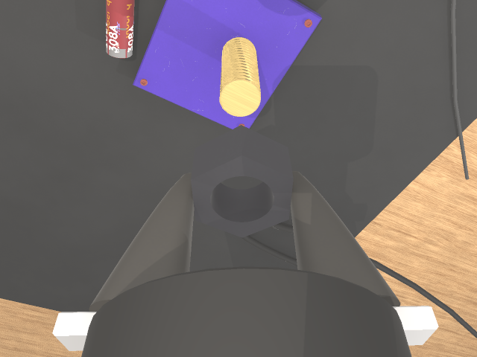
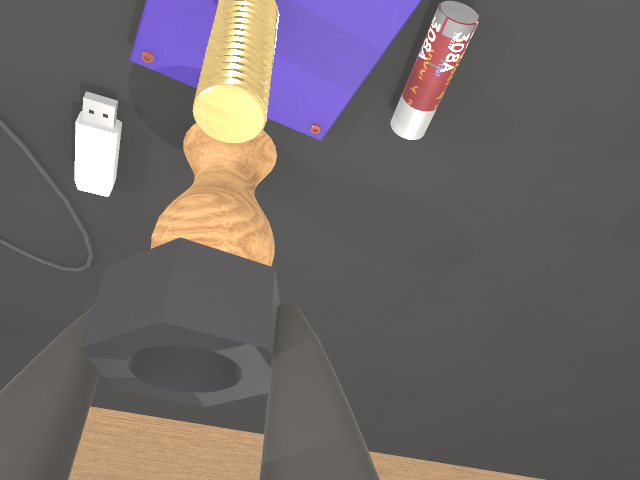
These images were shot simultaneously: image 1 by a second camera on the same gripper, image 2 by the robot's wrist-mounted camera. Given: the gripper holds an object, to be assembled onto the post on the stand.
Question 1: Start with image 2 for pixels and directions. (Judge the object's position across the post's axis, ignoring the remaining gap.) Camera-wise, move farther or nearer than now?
Nearer
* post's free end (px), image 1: (240, 99)
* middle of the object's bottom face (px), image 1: (241, 168)
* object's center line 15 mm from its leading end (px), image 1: (242, 196)
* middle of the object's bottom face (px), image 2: (200, 292)
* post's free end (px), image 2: (229, 117)
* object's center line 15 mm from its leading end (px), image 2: (187, 360)
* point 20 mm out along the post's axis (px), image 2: (219, 170)
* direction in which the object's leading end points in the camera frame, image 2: [0.01, -0.79, 0.61]
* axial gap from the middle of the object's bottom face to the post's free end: 53.1 mm
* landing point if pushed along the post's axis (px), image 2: (230, 122)
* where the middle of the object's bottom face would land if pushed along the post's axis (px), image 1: (240, 96)
